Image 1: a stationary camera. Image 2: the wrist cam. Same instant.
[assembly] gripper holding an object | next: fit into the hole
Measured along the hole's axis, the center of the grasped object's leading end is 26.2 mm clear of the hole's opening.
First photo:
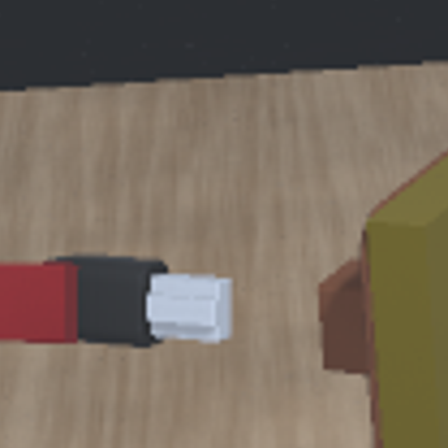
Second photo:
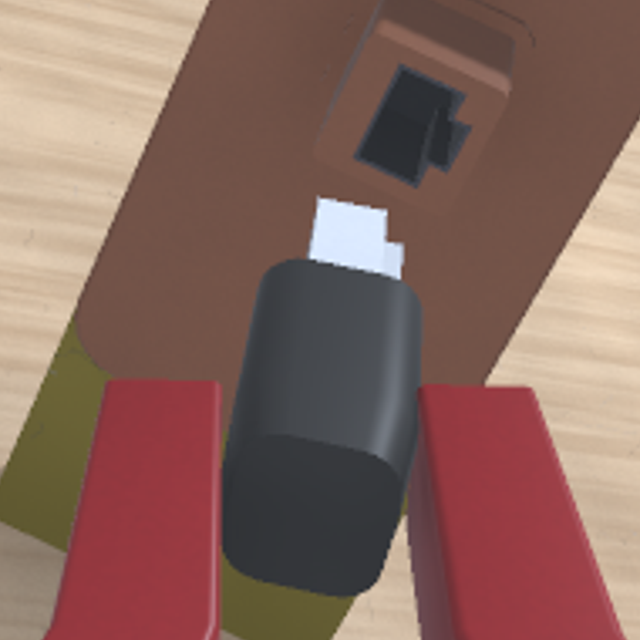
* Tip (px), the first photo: [225, 310]
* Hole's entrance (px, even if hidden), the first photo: [338, 314]
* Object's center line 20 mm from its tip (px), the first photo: [133, 302]
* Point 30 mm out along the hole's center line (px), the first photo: [201, 297]
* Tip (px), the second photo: [342, 254]
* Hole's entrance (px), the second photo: [408, 126]
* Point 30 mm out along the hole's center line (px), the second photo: [374, 259]
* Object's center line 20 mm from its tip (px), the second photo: [327, 374]
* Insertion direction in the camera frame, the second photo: [0.22, -0.35, 0.91]
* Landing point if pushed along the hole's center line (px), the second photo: [376, 139]
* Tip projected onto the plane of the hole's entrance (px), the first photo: [344, 324]
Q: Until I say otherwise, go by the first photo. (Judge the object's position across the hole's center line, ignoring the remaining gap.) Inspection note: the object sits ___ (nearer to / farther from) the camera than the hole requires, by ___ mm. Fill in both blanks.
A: Farther from, 3.6 mm
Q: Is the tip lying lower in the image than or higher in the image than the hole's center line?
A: Lower
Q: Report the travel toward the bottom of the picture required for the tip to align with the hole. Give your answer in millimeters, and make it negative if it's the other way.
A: -1.9
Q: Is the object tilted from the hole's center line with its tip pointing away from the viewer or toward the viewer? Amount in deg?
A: 5° away
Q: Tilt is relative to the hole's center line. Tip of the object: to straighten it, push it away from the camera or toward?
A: Toward
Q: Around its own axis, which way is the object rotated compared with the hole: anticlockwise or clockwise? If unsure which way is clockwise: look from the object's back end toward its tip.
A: Anticlockwise
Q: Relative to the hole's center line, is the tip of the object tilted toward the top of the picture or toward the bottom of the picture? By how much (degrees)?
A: 2° up
